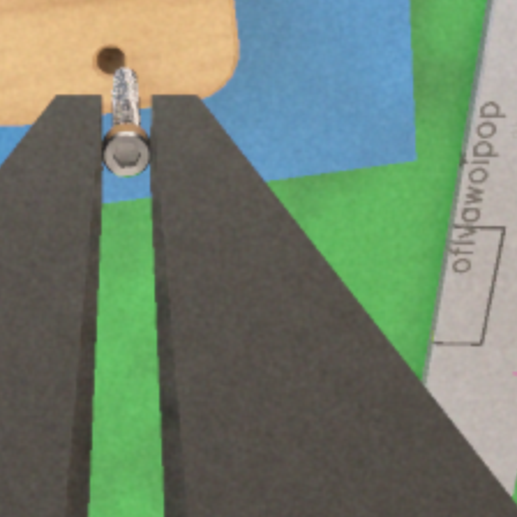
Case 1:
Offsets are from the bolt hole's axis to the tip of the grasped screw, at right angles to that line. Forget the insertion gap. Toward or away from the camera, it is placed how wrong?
Too far away from the camera
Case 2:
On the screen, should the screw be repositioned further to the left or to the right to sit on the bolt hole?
It should be repositioned further to the left.
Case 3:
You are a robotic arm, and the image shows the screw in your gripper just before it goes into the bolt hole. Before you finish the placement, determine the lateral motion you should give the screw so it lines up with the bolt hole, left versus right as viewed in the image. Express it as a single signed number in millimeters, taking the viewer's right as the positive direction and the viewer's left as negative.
-2.2 mm
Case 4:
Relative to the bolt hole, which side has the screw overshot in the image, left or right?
Right
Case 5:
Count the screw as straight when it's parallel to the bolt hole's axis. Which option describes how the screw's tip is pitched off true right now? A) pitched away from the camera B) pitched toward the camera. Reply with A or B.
A
